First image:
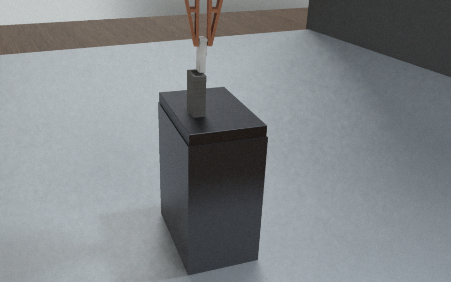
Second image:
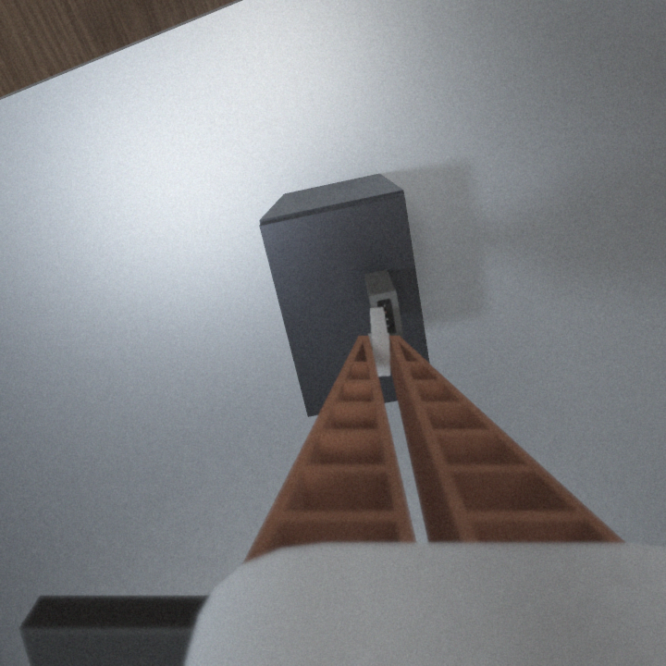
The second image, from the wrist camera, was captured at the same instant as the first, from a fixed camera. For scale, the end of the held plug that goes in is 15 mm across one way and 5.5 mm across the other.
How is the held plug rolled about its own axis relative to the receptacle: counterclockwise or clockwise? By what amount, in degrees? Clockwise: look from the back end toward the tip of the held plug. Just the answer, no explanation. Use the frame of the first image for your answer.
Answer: 7 degrees clockwise
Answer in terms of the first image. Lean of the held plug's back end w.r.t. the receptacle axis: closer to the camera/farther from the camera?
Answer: farther
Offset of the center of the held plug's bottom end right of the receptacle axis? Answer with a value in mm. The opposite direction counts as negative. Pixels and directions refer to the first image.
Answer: 3.5
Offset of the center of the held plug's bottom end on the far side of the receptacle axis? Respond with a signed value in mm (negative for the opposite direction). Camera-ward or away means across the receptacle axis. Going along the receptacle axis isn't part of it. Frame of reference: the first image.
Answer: 3.2
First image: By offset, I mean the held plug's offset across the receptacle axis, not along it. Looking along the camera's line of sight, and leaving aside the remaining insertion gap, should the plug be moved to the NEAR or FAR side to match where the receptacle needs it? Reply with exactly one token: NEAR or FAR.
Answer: NEAR
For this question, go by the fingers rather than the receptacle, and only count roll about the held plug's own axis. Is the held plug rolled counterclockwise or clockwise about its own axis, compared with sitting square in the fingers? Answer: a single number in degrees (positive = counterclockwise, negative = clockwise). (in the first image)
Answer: 5
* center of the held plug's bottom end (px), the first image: x=200, y=71
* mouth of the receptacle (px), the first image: x=196, y=73
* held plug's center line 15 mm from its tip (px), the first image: x=201, y=52
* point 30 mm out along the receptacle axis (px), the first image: x=196, y=36
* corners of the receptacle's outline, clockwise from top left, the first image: x=190, y=70, x=197, y=70, x=202, y=75, x=195, y=75
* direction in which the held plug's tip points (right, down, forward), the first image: [-0.05, 0.94, 0.34]
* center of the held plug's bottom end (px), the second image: x=377, y=324
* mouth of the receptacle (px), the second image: x=386, y=317
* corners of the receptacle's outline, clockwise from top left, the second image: x=376, y=300, x=390, y=298, x=396, y=332, x=382, y=335
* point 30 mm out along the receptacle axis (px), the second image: x=395, y=344
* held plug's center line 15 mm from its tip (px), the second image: x=379, y=340
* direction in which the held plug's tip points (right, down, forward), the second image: [0.03, -0.43, 0.90]
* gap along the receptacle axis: 0.8 mm
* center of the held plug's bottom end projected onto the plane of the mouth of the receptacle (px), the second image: x=377, y=323
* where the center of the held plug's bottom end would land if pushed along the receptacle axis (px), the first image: x=200, y=71
